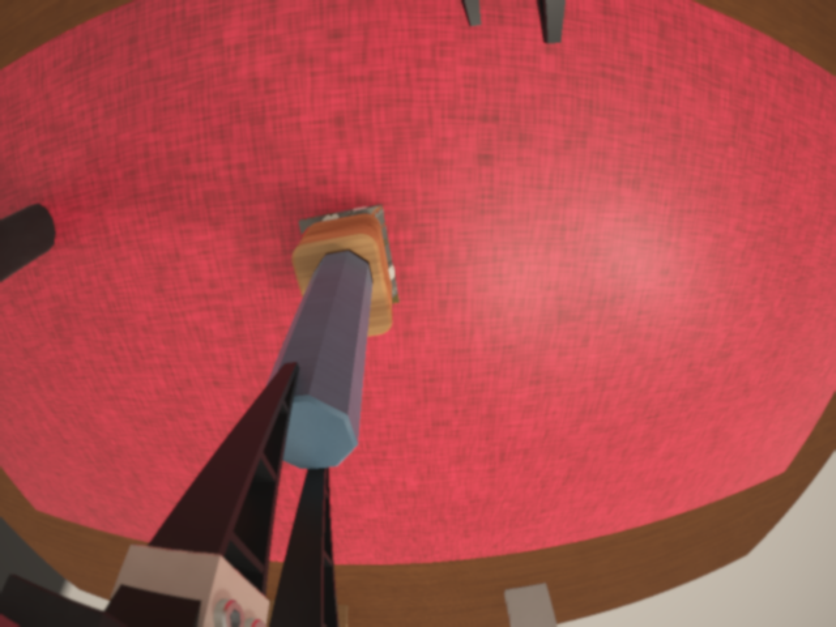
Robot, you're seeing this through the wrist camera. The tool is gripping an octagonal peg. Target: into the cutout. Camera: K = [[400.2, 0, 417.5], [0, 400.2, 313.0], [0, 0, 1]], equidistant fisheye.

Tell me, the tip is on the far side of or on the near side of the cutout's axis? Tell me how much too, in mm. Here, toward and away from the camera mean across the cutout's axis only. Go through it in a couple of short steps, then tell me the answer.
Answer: Tip at (343,278), cutout at (343,276)
Gap along the axis ≈ 2.5 mm
Pushed straight in, it lands at (343,276)
Its miss has a component of 0.3 px to the near side
Scale that way ≈ 1.67 px/mm
Offset = 0.3 / 1.67 = 0.2 mm
Final answer: near side, 0.2 mm
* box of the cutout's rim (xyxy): [315, 249, 372, 302]
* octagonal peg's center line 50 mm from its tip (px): (330,324)
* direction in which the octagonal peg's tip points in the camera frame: [-0.06, -0.48, 0.88]
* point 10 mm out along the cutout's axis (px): (341,284)
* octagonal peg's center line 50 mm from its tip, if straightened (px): (330,325)
